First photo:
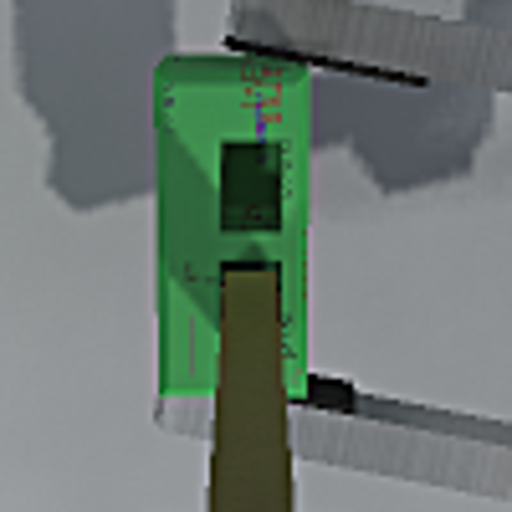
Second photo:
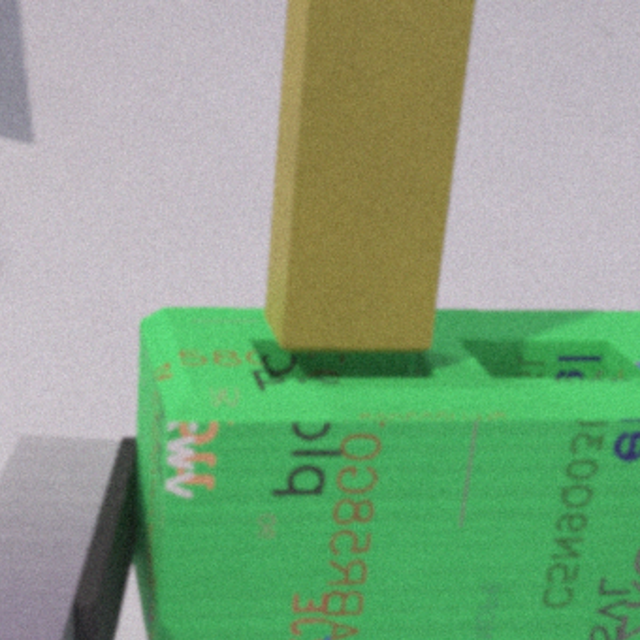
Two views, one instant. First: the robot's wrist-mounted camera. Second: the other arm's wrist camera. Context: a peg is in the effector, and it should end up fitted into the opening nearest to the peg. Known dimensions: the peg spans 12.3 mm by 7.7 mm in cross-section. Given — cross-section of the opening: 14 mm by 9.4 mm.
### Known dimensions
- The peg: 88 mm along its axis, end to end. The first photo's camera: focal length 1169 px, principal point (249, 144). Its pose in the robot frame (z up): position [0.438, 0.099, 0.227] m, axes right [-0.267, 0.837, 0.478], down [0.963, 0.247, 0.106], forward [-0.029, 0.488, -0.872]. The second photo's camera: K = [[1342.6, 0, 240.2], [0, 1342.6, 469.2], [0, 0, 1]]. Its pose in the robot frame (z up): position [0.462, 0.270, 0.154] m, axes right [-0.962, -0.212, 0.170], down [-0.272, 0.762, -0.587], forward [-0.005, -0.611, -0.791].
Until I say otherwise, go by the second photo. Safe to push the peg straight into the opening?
Yes. It's lined up and straight, so guide it straight in.
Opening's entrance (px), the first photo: (250, 305)
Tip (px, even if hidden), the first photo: (250, 308)
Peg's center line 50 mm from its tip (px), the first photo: (250, 446)
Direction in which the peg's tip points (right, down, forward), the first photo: [0.00, -0.17, 0.99]
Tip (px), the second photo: (345, 337)
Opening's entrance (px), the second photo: (343, 356)
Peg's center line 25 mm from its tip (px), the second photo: (377, 20)
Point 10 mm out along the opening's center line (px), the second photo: (355, 239)
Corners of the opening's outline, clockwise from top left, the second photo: (250, 337), (409, 337), (440, 377), (270, 377)
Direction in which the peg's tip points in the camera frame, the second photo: [-0.06, 0.90, 0.43]
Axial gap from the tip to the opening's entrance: 2 mm
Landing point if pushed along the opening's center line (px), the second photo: (343, 356)
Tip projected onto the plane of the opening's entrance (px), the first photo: (250, 305)
